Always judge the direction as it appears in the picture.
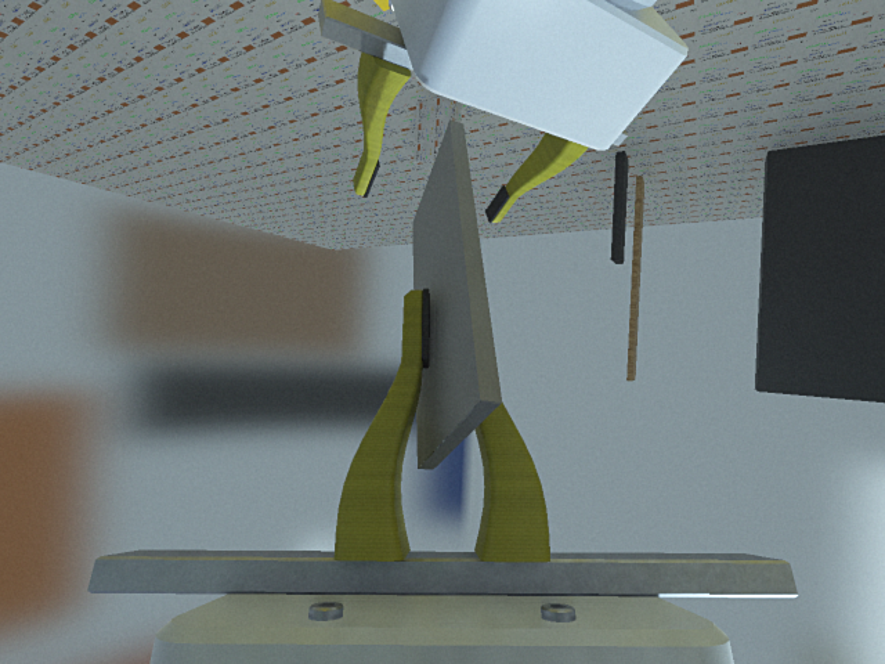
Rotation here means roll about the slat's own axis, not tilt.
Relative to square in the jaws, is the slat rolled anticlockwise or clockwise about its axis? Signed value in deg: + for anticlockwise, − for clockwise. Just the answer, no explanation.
-18
